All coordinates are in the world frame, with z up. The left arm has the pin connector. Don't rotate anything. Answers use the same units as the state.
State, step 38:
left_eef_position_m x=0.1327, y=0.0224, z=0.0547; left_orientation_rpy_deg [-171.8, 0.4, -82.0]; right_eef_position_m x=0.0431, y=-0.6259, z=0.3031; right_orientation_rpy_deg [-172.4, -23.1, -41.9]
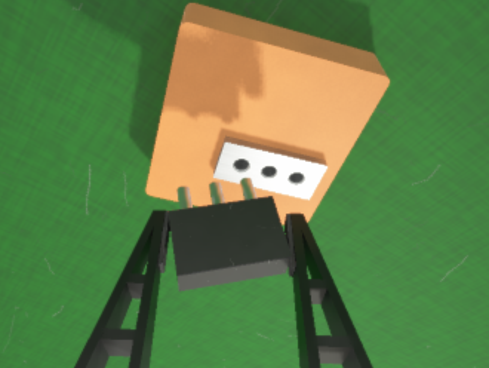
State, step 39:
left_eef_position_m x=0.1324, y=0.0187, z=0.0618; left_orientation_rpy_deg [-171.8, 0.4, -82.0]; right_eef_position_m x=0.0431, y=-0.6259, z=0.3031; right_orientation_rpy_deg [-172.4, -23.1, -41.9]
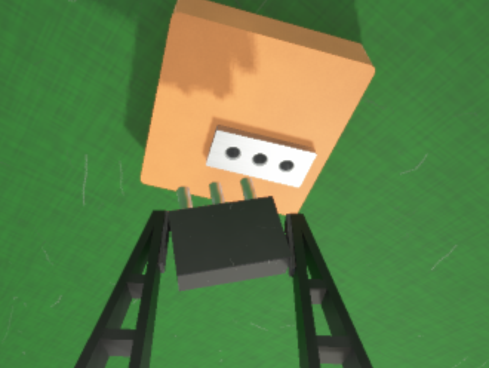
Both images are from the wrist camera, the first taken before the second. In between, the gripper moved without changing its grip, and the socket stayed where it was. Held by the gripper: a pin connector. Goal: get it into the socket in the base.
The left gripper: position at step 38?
x=0.1327, y=0.0224, z=0.0547
